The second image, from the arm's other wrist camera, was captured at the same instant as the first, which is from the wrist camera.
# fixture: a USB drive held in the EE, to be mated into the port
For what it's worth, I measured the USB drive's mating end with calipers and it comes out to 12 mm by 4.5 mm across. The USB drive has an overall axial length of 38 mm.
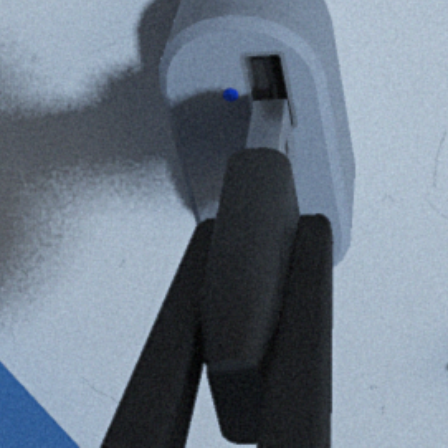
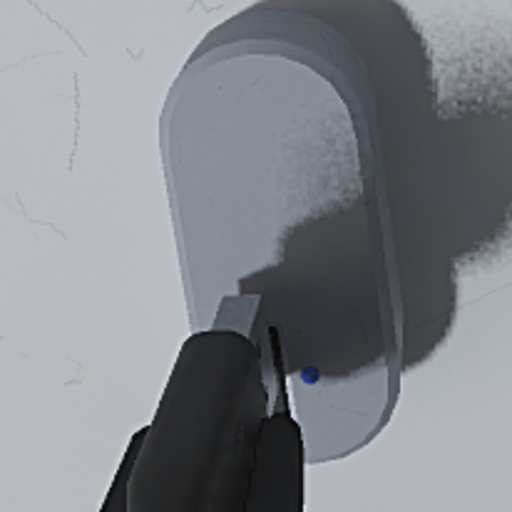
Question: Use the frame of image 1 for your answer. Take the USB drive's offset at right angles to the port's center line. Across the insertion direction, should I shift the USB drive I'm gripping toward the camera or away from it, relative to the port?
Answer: I should shift it toward the camera.
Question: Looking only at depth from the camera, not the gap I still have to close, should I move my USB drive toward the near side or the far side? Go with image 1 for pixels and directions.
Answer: Toward the near side.
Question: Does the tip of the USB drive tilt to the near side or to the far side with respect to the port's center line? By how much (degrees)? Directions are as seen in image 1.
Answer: 2° to the far side
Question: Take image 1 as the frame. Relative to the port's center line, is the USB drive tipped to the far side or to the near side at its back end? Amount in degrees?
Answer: 2° to the near side
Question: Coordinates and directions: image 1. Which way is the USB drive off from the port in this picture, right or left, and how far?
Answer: Right, 1.9 mm
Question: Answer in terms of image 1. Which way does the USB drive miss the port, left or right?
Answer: right
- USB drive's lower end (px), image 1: [276, 134]
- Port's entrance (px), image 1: [269, 91]
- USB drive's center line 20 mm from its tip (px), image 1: [259, 256]
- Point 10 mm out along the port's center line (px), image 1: [259, 147]
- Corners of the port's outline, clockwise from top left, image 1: [243, 56], [280, 54], [293, 125], [258, 127]
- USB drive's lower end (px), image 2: [250, 343]
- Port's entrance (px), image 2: [263, 378]
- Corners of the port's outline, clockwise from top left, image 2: [234, 329], [277, 325], [292, 426], [250, 429]
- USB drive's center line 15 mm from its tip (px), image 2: [223, 430]
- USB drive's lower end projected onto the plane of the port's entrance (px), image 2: [253, 333]
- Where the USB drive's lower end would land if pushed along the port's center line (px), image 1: [278, 122]
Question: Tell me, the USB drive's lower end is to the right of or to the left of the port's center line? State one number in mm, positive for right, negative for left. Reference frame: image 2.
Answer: -2.3
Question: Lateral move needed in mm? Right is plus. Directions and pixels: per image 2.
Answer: 2.3 mm
